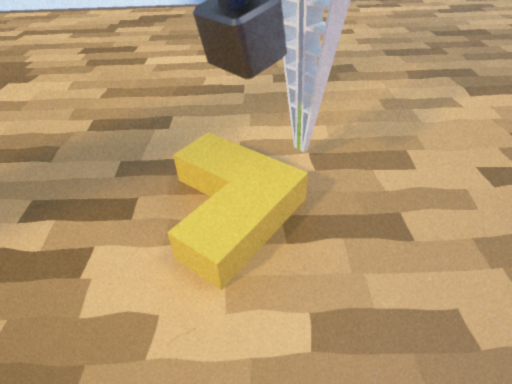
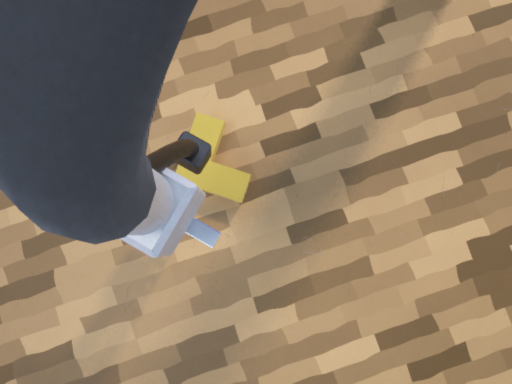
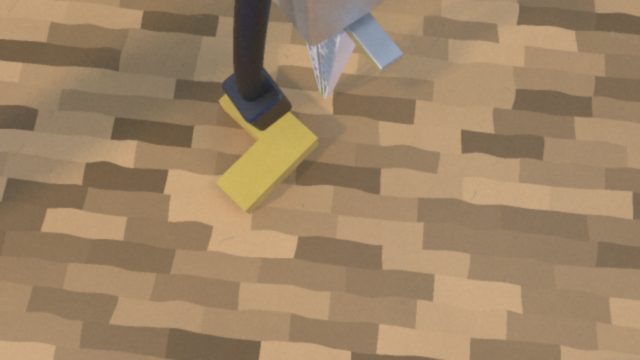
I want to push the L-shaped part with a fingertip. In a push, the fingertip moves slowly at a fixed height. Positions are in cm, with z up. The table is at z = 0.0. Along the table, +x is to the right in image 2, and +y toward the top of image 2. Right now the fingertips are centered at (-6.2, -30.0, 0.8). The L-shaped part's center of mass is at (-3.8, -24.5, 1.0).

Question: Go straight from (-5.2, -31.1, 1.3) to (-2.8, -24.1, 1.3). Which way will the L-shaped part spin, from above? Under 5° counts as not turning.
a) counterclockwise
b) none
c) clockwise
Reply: a
